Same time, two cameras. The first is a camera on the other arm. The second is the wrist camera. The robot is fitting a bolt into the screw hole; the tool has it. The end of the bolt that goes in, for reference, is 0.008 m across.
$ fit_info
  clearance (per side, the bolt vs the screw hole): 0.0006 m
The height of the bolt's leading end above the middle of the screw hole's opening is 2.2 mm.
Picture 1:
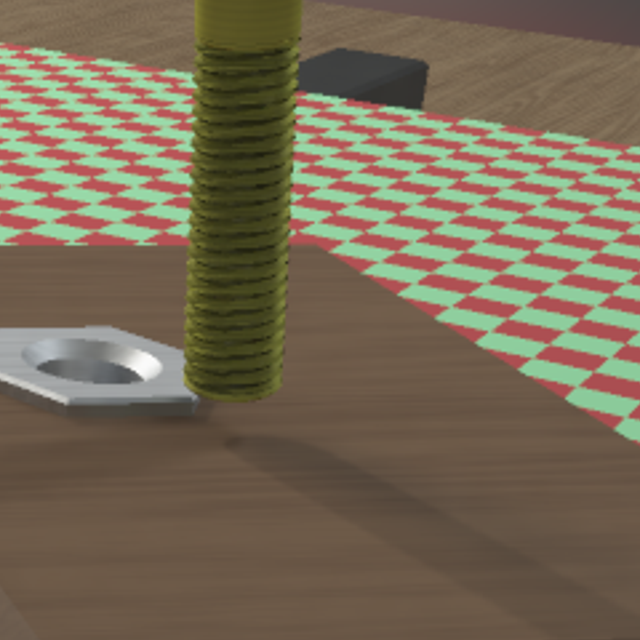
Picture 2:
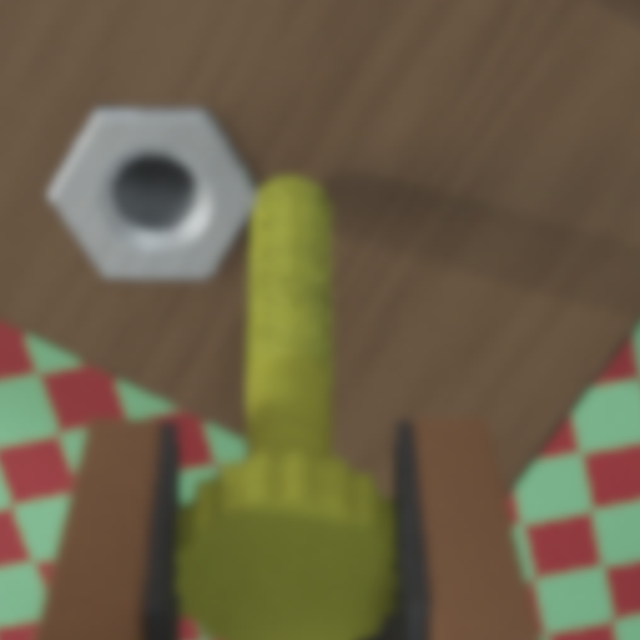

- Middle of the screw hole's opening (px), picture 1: (91, 360)
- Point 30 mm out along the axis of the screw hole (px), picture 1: (133, 9)
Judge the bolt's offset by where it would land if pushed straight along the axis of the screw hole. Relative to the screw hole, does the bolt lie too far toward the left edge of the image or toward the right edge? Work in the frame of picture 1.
It lies too far toward the right edge.
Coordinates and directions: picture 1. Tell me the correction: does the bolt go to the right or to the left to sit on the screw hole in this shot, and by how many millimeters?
To the left, 11.6 millimeters
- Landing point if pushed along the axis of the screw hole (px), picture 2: (291, 198)
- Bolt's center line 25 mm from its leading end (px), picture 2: (289, 359)
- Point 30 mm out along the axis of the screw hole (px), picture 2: (136, 341)
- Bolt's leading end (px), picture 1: (232, 383)
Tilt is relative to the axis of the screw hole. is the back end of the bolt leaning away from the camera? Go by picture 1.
no
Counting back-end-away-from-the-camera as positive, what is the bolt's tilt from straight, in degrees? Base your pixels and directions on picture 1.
-7 degrees
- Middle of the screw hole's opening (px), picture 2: (154, 198)
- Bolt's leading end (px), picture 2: (291, 207)
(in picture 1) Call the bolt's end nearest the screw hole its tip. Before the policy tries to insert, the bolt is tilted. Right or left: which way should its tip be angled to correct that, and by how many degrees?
Left, 5 degrees
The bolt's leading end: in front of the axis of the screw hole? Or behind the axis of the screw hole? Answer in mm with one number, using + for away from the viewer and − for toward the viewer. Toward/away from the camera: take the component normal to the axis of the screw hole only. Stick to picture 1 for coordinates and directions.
-8.2
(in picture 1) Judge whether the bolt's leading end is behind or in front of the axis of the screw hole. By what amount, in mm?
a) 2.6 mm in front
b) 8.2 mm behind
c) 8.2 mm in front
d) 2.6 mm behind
c
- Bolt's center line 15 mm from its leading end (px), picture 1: (239, 208)
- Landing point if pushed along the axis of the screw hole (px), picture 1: (228, 408)
